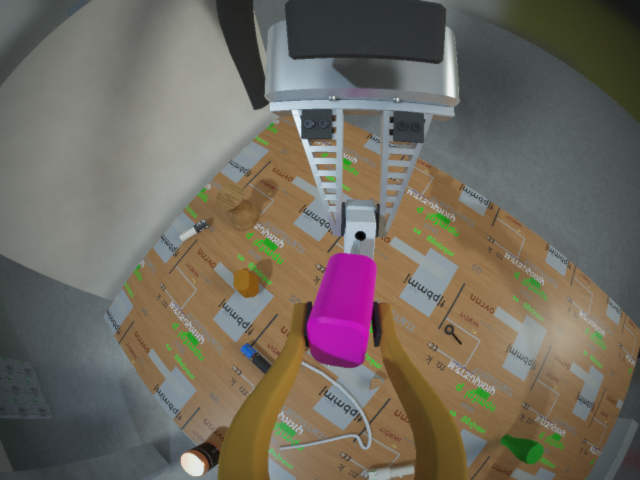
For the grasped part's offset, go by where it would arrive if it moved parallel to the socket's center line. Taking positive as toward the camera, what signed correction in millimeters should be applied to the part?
+1.7 mm

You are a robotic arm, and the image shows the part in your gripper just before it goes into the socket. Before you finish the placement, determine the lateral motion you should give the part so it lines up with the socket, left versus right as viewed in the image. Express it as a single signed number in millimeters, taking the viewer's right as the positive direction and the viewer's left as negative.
+1.7 mm

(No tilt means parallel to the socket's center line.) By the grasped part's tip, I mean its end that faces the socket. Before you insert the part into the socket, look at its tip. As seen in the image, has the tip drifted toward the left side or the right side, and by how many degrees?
The right side, 7 degrees

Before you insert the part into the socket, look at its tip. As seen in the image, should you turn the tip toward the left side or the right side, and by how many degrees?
The left side, 7 degrees

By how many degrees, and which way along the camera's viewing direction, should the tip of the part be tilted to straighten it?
7° away from the camera

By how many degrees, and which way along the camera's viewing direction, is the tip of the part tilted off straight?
7° toward the camera

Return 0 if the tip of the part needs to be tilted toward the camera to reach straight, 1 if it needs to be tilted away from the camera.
1
